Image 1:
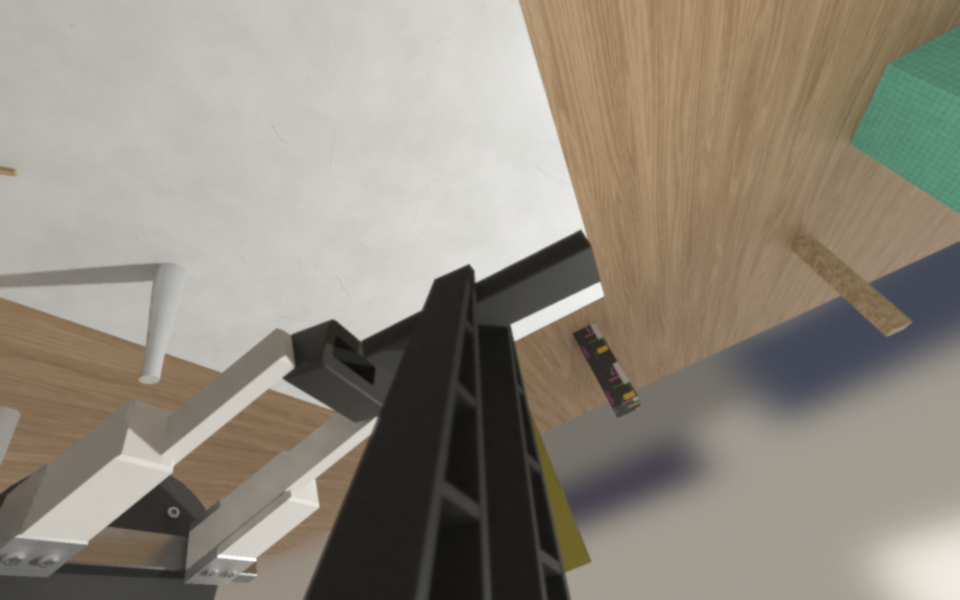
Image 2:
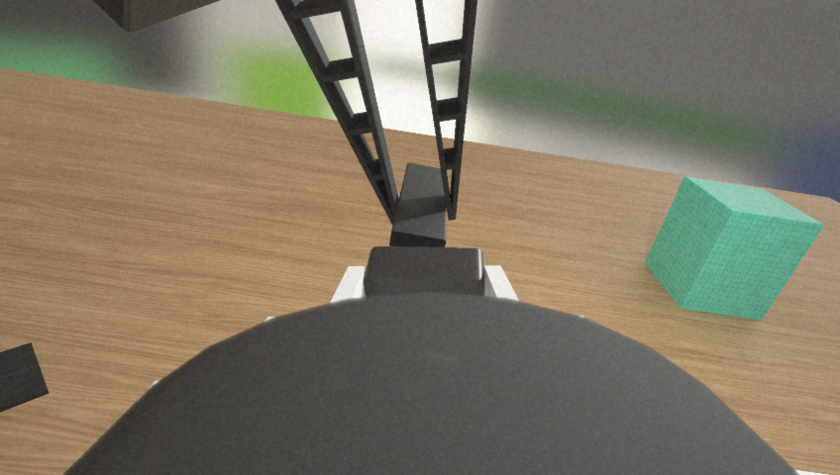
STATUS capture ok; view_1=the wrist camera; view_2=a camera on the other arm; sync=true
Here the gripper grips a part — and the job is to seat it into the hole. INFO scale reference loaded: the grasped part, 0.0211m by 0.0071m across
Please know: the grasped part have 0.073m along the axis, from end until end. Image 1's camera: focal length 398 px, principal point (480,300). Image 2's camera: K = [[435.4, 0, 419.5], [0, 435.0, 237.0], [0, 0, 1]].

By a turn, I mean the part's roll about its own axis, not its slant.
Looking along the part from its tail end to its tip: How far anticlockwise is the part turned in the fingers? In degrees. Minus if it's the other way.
19
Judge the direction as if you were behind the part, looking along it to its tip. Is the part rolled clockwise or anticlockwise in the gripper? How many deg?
19 degrees anticlockwise
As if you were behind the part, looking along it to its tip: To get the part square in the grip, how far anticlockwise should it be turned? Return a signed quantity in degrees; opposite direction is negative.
-19
